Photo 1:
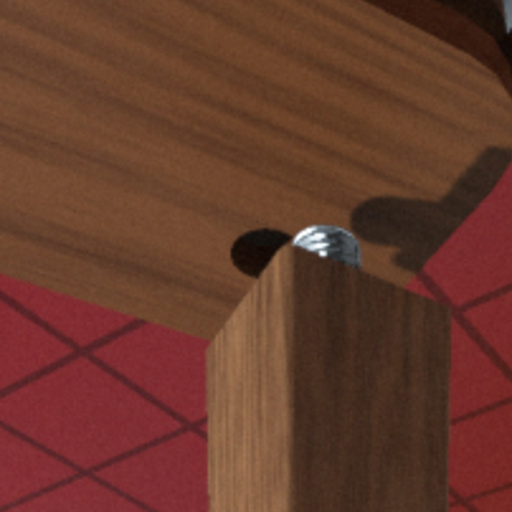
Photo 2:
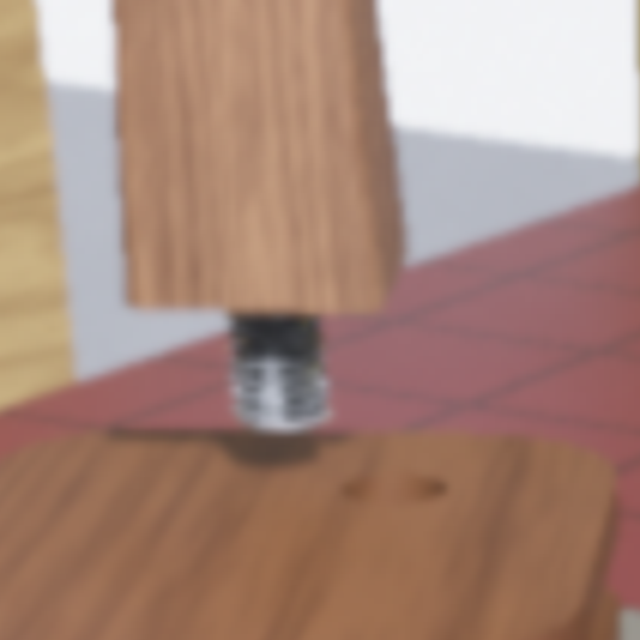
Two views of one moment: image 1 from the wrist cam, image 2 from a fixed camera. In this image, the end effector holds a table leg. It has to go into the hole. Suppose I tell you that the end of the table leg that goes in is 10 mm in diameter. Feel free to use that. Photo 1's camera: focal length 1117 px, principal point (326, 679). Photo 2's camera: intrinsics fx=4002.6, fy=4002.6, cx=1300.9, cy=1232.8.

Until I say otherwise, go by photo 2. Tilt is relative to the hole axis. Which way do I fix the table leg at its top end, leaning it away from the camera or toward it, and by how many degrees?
Away from the camera, 2°
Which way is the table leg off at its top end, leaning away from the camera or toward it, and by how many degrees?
Toward the camera, 2°
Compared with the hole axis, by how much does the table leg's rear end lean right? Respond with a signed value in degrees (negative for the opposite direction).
-1
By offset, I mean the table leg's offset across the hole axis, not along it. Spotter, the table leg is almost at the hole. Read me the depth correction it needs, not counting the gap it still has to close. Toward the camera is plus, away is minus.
+5.2 mm
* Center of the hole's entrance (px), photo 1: (266, 254)
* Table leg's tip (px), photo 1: (325, 248)
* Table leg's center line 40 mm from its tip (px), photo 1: (325, 496)
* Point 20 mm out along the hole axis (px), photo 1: (267, 367)
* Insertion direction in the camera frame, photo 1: [-0.02, -0.94, 0.35]
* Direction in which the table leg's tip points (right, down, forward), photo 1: [0.00, -0.93, 0.37]
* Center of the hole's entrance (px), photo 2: (394, 488)
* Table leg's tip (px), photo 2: (282, 417)
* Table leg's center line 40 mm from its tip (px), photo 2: (249, 25)
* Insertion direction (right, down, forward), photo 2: [-0.04, 0.90, 0.44]
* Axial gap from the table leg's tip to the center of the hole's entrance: 6.4 mm
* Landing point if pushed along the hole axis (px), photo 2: (287, 477)
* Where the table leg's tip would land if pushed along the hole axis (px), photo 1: (324, 212)
